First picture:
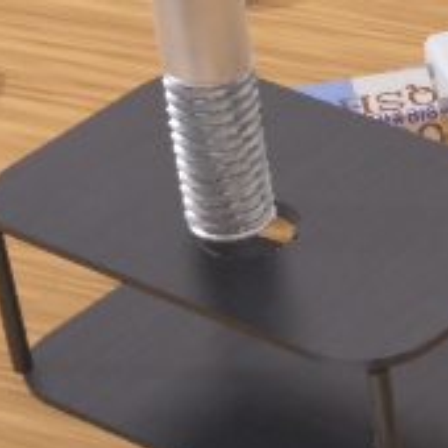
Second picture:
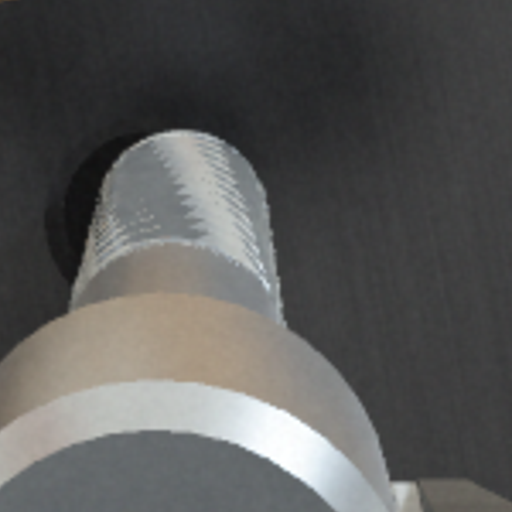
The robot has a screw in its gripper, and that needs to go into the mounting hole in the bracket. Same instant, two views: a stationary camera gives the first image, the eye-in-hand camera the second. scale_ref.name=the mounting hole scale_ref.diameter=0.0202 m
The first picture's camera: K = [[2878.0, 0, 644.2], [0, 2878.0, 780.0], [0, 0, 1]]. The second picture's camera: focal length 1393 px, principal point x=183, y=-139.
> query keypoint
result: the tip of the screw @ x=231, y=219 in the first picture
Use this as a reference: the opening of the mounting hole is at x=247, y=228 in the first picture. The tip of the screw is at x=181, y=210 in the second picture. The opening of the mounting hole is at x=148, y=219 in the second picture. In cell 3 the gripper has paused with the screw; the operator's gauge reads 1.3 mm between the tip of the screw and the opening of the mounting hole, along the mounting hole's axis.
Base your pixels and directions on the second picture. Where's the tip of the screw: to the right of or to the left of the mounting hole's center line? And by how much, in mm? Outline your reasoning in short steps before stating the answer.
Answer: Leading end at x=181, y=210, mounting hole at x=148, y=219
Gap along the axis ≈ 1.3 mm
Pushed straight in, it lands at x=181, y=207
Its miss has a component of 33.0 px to the right
Scale that way ≈ 8.58 px/mm
Offset = 33.0 / 8.58 = 3.8 mm
Answer: 3.8 mm right
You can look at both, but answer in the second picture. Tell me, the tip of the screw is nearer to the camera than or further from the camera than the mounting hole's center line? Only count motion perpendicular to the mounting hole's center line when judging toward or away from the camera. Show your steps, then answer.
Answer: The second picture: leading end at x=181, y=210, mounting hole at x=148, y=219
The first picture: leading end at x=231, y=219, mounting hole at x=247, y=228
Let g be the gap along the axis, d the offset away from the second picture's camera, and s the offset to the right in the second picture
s ≈ 3.8 mm
In the second picture it looks -1.2 mm out along the axis: 0.31 g + 0.95 d - 0.03 s = -1.2
In the first picture it looks 2.4 mm out along the axis: 0.86 g + 0.26 d + 0.45 s = 2.4
Solving: g = 1.3 mm, d = -1.6 mm
Answer: Nearer
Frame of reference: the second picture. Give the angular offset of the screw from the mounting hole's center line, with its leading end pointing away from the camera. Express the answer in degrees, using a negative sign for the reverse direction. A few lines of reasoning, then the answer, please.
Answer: Leading end at x=181, y=210
50 mm back along its center line: x=170, y=409
If it were straight, that would be at x=183, y=409
The difference has a component of 0.2 px further from the camera
At about 12.18 px/mm, that's 0.2 / 12.18 = 0.0 mm
Its back end leans asin(0.0 / 50) = 0° that way
Answer: 0
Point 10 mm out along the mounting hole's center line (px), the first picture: x=241, y=188
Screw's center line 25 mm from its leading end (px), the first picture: x=215, y=119
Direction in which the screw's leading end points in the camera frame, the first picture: [0.03, 0.72, 0.69]
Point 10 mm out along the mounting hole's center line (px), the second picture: x=146, y=249
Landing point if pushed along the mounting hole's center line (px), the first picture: x=232, y=224
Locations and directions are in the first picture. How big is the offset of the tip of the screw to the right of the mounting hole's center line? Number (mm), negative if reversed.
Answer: -3.3
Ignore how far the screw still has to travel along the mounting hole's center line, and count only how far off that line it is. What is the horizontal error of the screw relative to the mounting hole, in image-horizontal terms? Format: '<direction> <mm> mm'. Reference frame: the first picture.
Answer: left 3.3 mm
